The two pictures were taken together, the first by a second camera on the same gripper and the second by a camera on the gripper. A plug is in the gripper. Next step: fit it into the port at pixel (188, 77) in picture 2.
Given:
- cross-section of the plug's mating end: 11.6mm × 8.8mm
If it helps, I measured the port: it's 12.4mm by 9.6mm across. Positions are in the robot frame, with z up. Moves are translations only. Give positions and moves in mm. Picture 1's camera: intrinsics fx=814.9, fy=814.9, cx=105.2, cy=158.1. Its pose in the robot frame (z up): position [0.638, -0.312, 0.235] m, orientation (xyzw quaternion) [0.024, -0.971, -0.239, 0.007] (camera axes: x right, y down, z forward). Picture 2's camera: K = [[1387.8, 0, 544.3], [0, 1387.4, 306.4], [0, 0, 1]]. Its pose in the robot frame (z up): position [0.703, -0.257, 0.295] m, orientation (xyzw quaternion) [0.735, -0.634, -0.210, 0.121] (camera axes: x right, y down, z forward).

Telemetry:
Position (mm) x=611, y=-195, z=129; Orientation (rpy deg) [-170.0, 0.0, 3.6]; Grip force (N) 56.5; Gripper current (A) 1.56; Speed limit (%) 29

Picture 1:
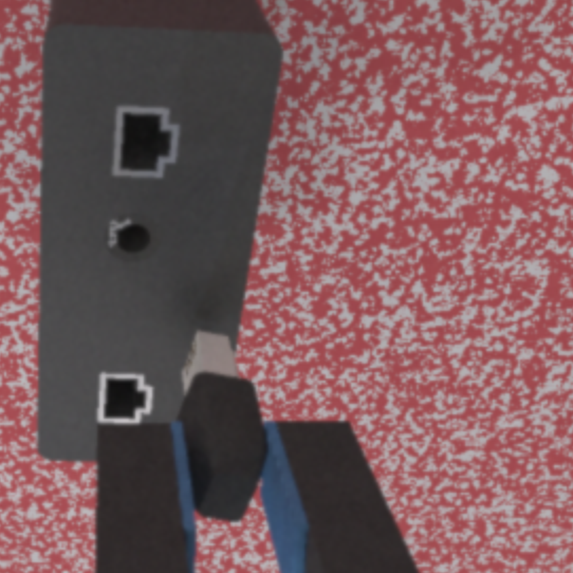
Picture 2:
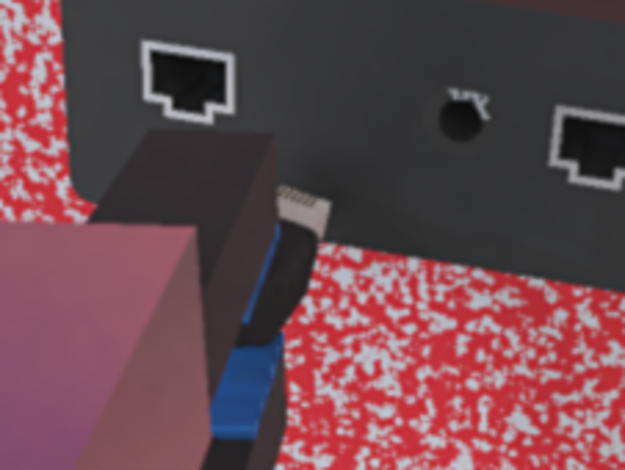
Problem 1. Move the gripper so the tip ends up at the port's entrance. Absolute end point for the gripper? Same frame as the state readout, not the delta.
x=628, y=-176, z=123
